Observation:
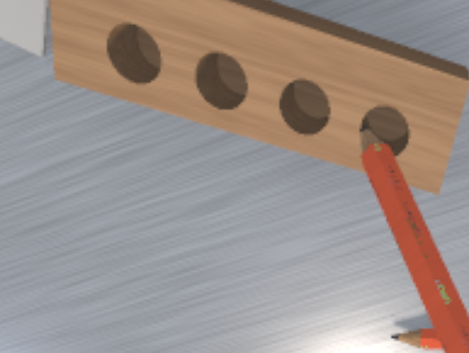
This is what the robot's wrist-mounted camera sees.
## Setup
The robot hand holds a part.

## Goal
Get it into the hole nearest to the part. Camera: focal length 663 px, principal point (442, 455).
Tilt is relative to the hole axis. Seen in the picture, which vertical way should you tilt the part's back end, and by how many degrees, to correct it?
Up, 25°
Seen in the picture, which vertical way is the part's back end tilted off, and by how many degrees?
Down, 25°
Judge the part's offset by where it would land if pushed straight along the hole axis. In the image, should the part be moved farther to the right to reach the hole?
Yes
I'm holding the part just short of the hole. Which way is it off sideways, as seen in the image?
Left.
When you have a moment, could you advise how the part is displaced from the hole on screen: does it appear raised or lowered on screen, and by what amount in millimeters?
Raised, 8 mm
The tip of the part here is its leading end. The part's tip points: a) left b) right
a
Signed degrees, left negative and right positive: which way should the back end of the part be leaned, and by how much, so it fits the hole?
-20°
